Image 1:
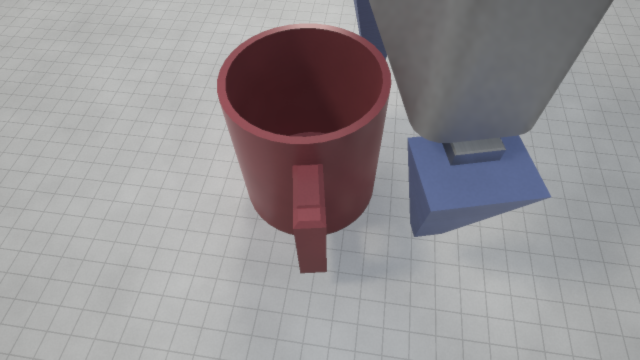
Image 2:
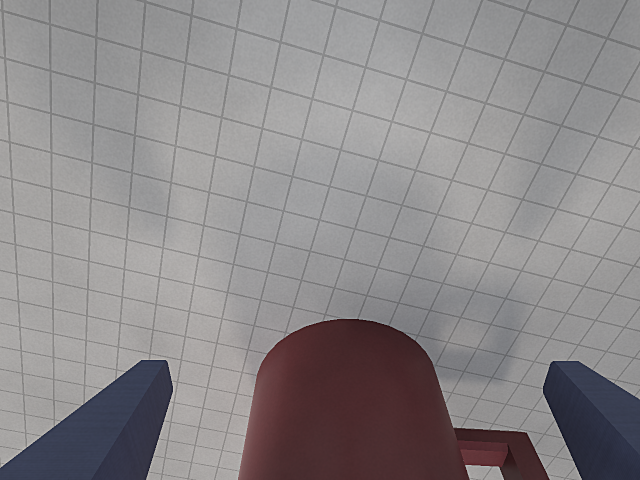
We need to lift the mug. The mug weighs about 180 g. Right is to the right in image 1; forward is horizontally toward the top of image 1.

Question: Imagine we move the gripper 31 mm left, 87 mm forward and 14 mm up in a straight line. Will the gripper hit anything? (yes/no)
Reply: yes
